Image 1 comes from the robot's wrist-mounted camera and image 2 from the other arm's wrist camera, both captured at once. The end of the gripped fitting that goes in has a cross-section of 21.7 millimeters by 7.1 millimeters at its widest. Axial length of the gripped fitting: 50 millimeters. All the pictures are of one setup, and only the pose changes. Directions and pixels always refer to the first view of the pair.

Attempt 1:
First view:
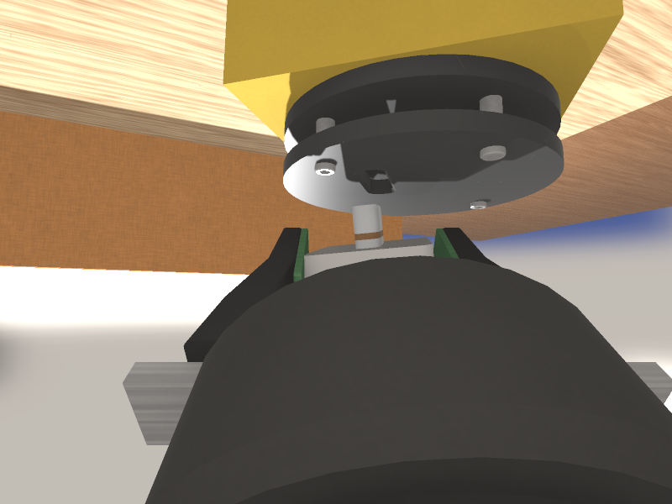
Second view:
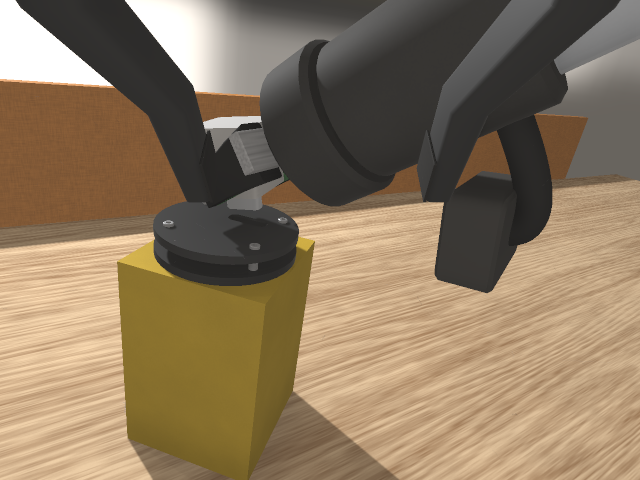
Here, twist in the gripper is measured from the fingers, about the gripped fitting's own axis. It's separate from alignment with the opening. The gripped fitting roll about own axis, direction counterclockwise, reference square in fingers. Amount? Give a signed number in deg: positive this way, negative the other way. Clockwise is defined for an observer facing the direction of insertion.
11

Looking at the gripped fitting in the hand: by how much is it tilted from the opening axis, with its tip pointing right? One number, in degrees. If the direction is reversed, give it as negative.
-6

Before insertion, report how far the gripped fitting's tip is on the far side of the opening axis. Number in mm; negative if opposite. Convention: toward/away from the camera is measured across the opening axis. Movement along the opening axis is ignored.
4.6

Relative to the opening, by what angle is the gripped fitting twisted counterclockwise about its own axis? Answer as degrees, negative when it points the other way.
-5

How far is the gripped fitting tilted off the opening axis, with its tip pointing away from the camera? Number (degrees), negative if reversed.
-11

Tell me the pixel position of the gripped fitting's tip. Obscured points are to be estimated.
(367, 206)

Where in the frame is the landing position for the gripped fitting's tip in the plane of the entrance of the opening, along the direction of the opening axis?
(367, 187)

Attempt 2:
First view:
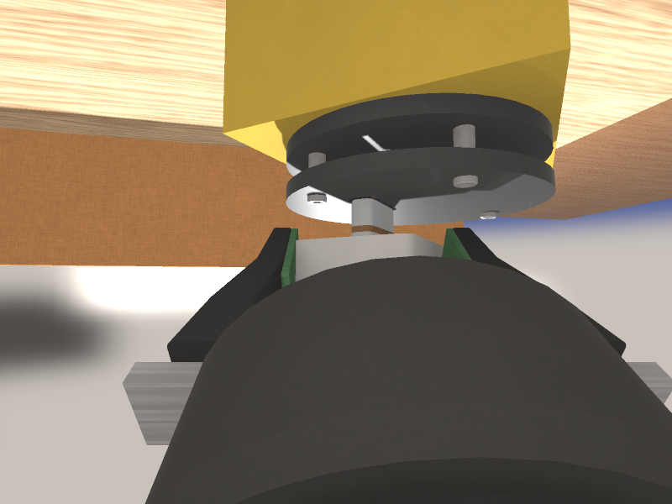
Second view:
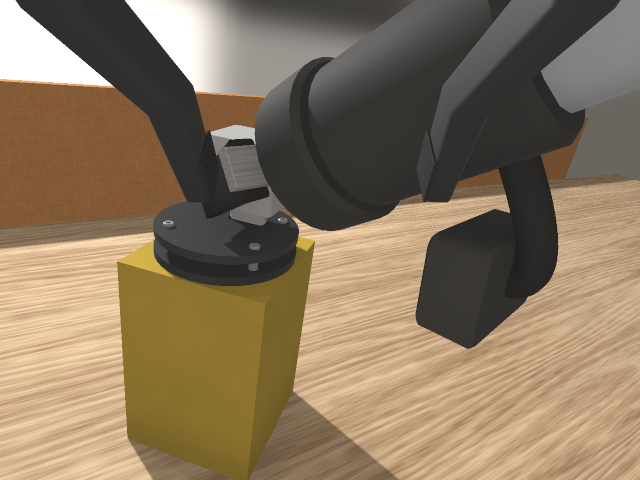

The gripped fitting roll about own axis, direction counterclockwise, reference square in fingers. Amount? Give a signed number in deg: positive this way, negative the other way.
28

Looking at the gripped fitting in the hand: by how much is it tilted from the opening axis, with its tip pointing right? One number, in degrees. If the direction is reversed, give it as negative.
0

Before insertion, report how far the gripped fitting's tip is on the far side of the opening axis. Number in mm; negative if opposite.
0.0

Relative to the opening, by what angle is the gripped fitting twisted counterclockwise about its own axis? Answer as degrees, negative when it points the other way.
0

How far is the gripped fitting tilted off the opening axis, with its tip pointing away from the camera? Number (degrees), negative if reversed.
0

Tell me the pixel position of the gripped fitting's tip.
(373, 205)

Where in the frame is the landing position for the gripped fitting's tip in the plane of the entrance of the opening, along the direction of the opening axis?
(373, 204)

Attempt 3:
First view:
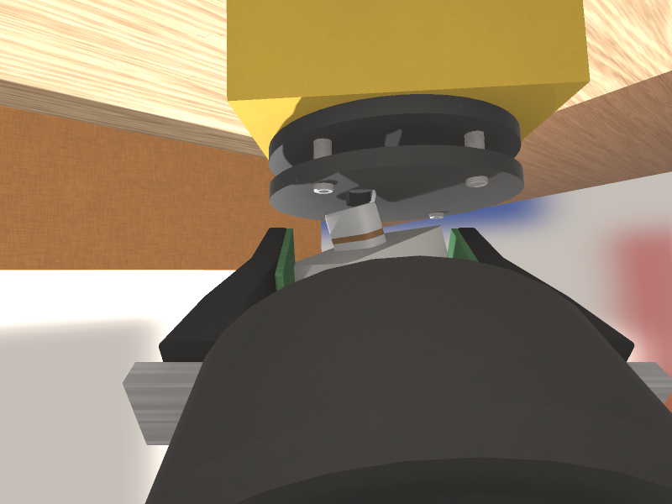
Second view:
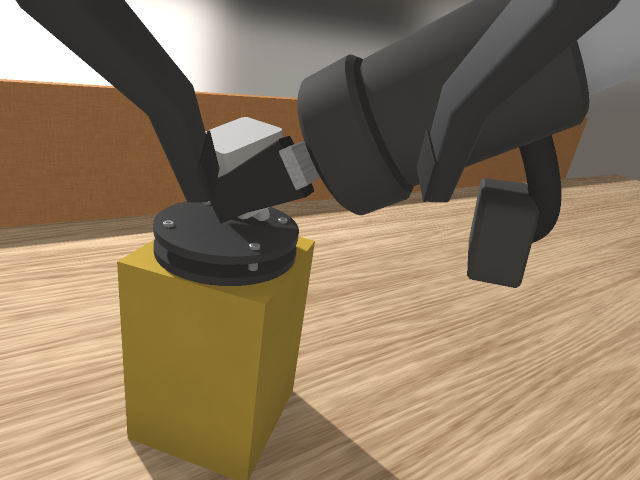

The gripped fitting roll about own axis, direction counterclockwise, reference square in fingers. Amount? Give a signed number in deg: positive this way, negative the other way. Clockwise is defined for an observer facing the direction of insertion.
-33

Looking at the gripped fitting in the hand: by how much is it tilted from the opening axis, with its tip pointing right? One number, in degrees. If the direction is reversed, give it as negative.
-14

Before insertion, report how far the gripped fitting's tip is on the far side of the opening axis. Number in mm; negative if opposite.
-3.4

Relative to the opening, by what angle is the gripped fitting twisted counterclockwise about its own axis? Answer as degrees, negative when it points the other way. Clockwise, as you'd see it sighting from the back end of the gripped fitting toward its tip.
-34

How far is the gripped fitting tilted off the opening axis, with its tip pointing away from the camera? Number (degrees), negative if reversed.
-13

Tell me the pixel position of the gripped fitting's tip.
(348, 208)

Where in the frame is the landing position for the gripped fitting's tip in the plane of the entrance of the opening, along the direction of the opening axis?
(347, 196)
